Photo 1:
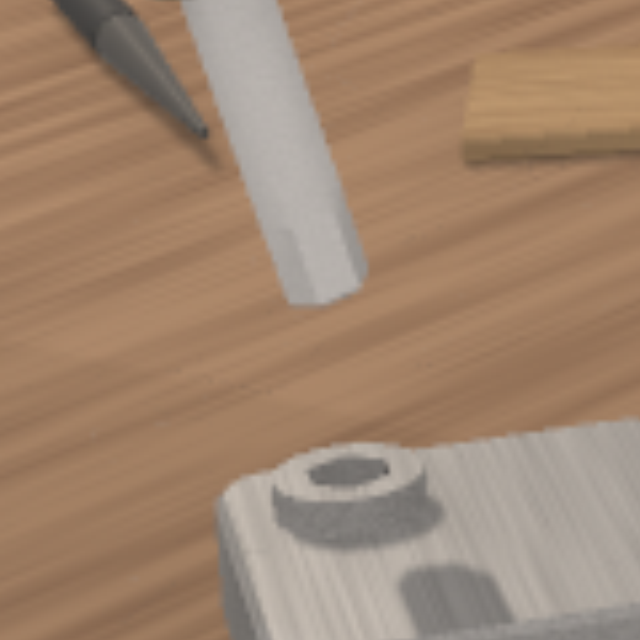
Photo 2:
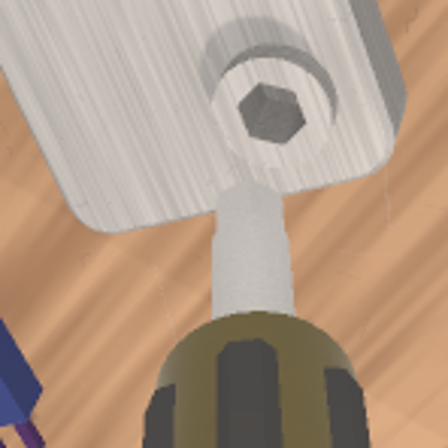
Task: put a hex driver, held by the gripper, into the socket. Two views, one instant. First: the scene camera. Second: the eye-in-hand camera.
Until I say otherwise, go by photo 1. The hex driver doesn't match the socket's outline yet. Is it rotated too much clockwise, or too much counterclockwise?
It's rotated too much clockwise.

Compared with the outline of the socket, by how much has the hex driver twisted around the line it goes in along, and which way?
Clockwise, 22°.

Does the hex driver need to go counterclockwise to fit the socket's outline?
Yes

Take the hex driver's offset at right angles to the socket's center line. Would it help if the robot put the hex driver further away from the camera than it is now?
No

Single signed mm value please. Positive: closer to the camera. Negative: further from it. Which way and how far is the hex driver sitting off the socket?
-3

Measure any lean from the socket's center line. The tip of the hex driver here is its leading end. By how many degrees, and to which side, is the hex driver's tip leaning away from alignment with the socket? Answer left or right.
14 degrees, right
